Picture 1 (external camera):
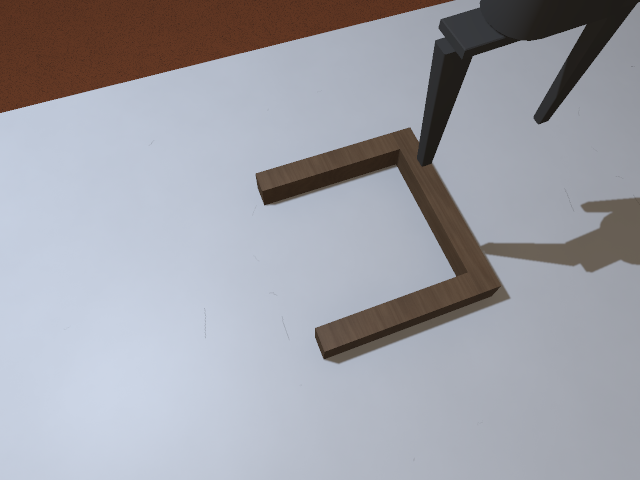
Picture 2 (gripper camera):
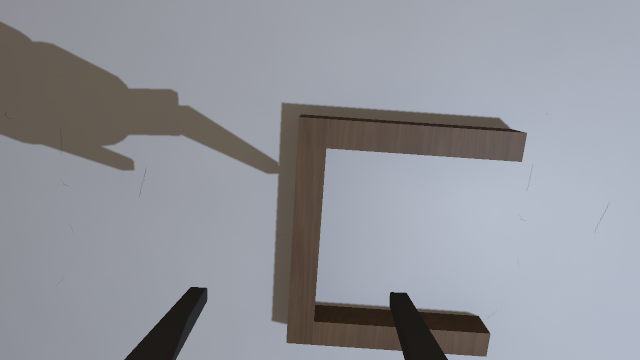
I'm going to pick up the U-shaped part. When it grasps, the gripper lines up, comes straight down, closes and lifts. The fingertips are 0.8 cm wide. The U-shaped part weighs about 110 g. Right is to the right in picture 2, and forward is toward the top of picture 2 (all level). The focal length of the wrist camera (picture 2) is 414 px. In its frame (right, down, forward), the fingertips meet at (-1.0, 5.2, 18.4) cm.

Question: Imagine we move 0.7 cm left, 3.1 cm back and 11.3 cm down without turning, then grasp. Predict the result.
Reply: It's held firmly, and lifts cleanly.
